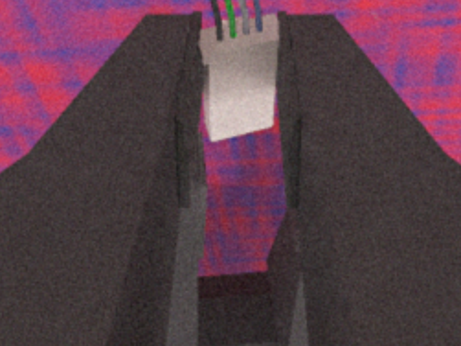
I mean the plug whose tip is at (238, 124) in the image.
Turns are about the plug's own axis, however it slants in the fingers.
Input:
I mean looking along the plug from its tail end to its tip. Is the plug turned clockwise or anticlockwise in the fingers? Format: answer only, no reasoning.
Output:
Anticlockwise
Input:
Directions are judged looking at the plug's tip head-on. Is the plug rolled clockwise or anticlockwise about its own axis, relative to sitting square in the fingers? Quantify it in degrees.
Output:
Clockwise, 17.3°
